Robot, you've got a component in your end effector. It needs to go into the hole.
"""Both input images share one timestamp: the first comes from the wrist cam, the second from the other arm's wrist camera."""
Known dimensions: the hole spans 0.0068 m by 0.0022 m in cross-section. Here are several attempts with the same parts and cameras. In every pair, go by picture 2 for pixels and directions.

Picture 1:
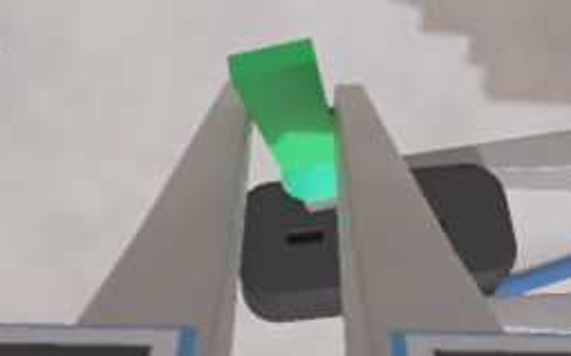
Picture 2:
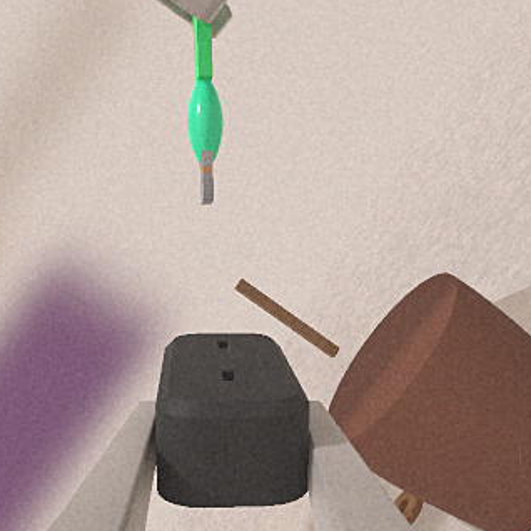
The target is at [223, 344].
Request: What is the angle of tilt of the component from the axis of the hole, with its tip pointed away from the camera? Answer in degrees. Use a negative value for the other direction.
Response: -9.2

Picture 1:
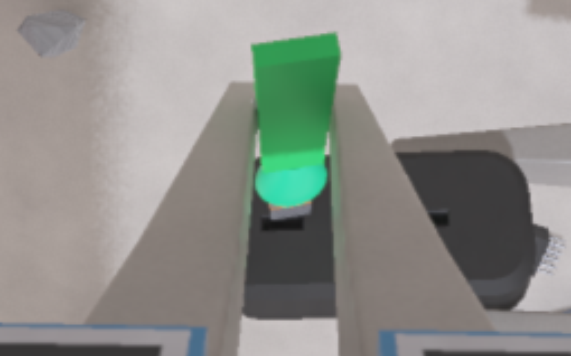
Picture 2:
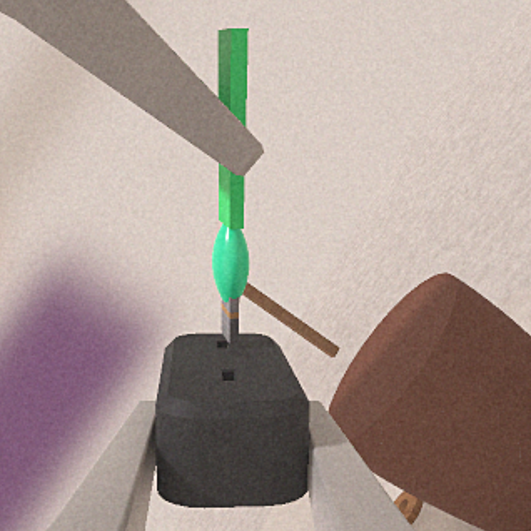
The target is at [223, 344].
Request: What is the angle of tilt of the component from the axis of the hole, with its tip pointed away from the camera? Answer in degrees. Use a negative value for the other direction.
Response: 8.8

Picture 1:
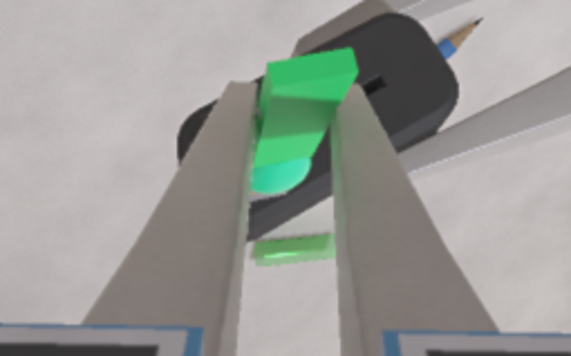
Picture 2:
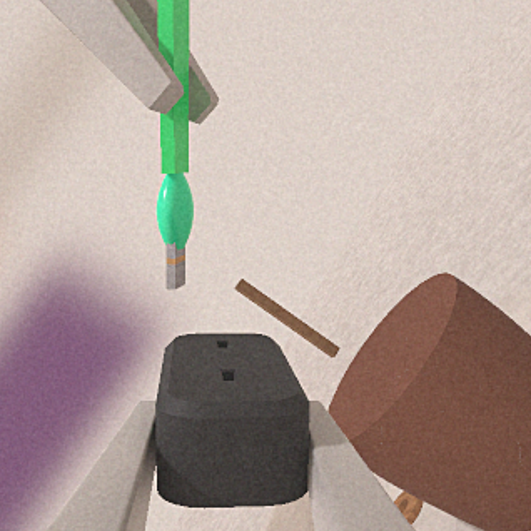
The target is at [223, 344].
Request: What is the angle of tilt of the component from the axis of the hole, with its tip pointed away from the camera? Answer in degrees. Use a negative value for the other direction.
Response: 2.5

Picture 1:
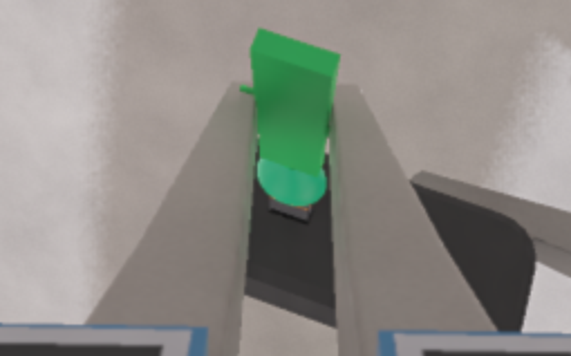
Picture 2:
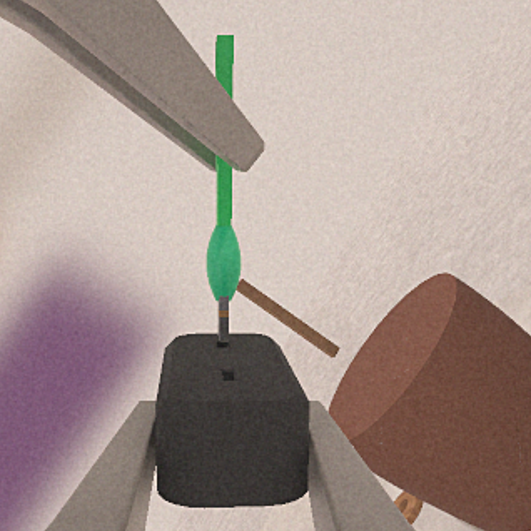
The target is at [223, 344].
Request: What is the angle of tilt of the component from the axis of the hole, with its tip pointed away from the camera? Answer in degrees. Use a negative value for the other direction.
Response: 0.0

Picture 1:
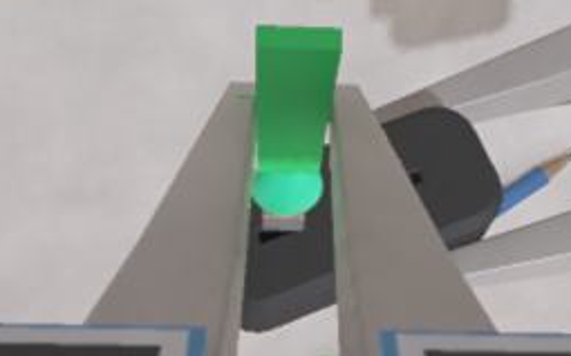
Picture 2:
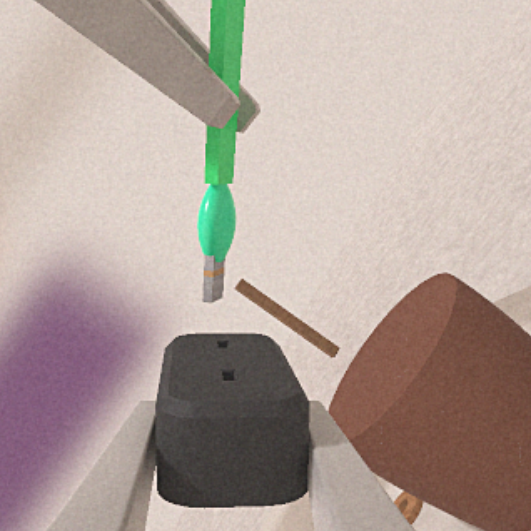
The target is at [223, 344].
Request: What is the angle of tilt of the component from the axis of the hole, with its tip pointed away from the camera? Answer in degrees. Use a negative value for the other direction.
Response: 2.6

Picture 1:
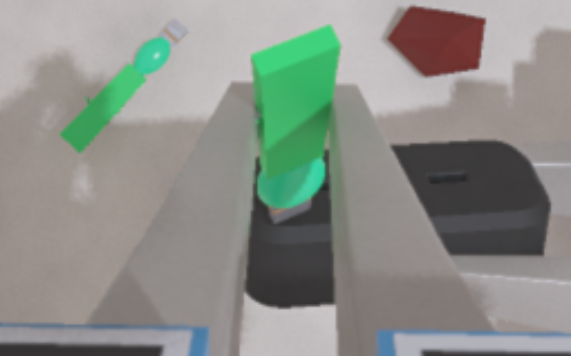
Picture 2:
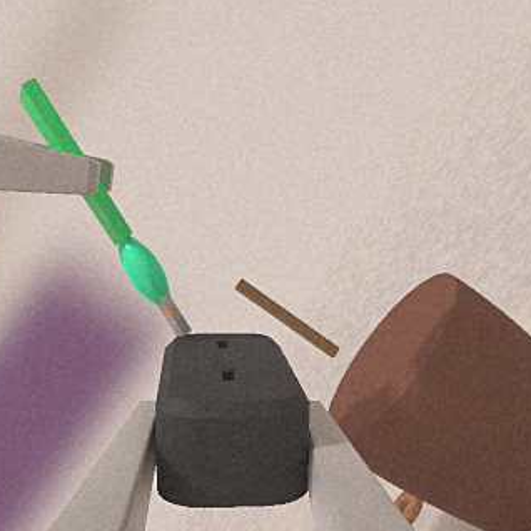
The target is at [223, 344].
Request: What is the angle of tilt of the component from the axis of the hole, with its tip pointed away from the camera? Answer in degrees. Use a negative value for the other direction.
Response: -2.7
